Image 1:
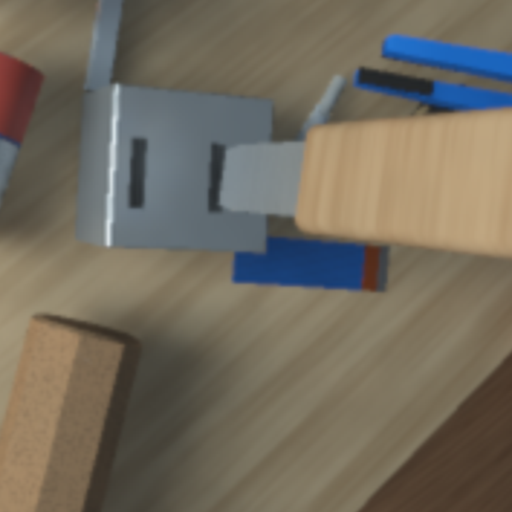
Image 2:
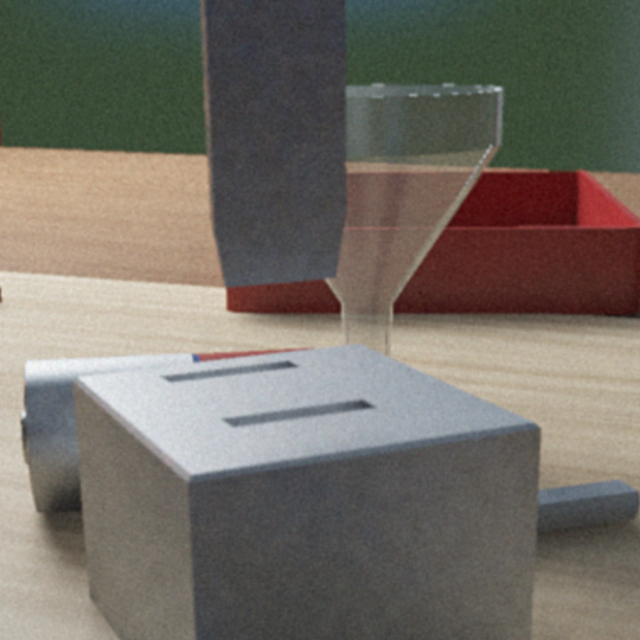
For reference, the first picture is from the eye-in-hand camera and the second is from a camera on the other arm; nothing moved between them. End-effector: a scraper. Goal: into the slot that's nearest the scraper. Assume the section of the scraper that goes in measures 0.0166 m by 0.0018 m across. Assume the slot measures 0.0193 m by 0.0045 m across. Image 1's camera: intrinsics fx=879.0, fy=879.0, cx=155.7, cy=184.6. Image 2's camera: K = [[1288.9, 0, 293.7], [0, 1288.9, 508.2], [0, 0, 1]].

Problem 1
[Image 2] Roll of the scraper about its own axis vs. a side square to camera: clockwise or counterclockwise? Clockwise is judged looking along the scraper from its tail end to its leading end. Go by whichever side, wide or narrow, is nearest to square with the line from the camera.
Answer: Counterclockwise
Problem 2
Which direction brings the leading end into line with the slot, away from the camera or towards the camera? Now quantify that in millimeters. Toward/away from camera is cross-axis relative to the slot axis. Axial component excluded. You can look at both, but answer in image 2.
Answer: 4.4 mm towards
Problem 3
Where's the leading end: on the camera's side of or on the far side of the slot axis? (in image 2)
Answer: Far side
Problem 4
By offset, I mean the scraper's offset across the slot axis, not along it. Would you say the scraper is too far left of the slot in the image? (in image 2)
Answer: Yes
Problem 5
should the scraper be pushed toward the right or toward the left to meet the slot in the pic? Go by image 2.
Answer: toward the right
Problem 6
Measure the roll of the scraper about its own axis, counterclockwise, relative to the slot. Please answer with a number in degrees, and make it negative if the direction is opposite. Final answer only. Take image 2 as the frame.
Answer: -5
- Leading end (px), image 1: [224, 177]
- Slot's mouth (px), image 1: [216, 178]
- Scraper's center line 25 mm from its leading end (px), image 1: [269, 178]
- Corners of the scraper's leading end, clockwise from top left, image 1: [226, 150], [229, 151], [221, 204], [218, 204]
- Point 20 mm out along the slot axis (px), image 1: [248, 178]
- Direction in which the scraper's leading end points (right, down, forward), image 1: [-0.36, -0.02, 0.93]
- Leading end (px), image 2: [280, 282]
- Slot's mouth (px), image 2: [299, 413]
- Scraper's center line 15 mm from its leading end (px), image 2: [277, 155]
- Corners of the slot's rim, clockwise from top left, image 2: [219, 418], [362, 399], [378, 407], [233, 428]
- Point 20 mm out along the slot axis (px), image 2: [297, 248]
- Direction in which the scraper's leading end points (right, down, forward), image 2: [0.02, 0.93, 0.36]
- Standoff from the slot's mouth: 15.3 mm
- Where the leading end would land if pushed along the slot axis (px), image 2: [283, 403]
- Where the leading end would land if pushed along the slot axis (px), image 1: [201, 177]
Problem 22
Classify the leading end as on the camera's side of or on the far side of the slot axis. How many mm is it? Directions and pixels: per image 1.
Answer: 4.8 mm to the camera's side
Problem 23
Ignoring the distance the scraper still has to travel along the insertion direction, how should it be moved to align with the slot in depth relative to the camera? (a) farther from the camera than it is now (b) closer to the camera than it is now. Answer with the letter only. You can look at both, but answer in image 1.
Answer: a
